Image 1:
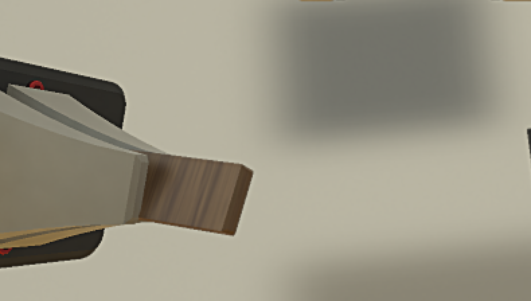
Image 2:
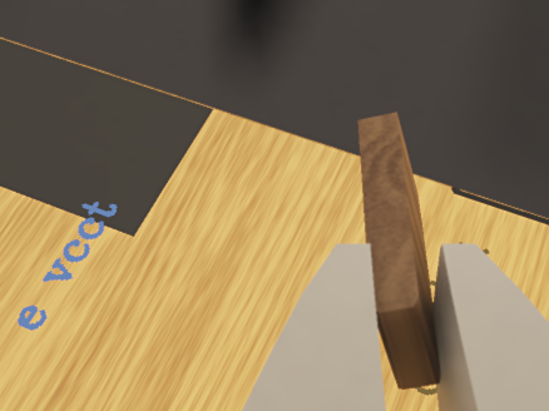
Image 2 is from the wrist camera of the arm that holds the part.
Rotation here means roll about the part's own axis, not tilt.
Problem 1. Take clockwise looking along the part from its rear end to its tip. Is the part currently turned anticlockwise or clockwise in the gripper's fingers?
Anticlockwise
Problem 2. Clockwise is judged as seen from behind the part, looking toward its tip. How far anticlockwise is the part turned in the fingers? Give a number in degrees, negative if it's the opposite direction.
+15
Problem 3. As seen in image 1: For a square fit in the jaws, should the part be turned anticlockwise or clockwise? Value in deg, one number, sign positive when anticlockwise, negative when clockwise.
+15
